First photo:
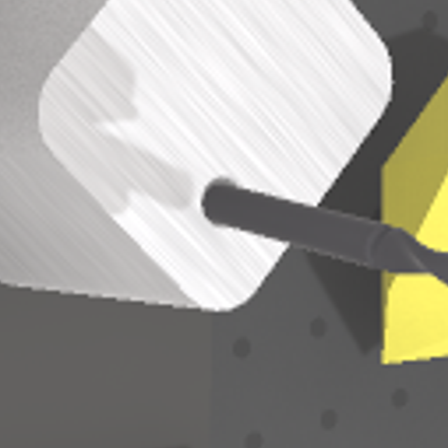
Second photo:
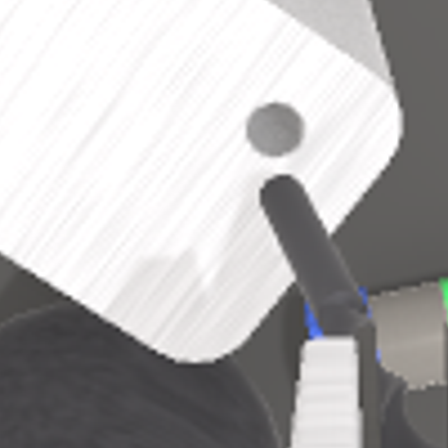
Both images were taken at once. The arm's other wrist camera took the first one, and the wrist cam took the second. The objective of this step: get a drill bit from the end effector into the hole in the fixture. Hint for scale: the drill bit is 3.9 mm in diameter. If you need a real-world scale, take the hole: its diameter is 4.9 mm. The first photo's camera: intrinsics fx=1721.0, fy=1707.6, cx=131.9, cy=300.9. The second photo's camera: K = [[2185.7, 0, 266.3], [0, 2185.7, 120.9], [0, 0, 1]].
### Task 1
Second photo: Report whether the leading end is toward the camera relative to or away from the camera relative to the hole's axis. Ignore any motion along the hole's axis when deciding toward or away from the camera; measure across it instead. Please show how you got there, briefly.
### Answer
The second photo: leading end at [281, 194], hole at [275, 131]
The first photo: leading end at [216, 202], hole at [223, 202]
Let g be the gap along the axis, d the offset away from the second photo's camera, and s the offset to the right in the second photo
s ≈ -0.2 mm
In the second photo it looks 5.3 mm out along the axis: 0.36 g + 0.93 d = 5.3
In the first photo it looks -0.7 mm out along the axis: 0.58 g - 0.81 d + 0.05 s = -0.7
Solving: g = 4.4 mm, d = 4.0 mm
So: away
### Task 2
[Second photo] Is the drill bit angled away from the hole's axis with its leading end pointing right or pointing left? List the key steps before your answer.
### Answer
Leading end at [281, 194]
30 mm back along its center line: [358, 346]
If it were straight, that would be at [302, 355]
The difference has a component of 56.7 px right
At about 13.92 px/mm, that's 56.7 / 13.92 = 4.1 mm
Its rear end leans asin(4.1 / 30) = 8° that way, so its leading end points left
So: left
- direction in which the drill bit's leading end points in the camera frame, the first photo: [-0.53, -0.20, 0.82]
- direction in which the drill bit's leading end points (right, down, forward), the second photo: [-0.18, -0.33, 0.93]
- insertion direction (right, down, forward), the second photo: [-0.04, -0.35, 0.93]
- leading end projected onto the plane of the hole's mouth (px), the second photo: [278, 174]
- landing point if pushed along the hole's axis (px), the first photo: [190, 201]
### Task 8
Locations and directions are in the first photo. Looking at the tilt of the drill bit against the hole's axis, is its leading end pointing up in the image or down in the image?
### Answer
up
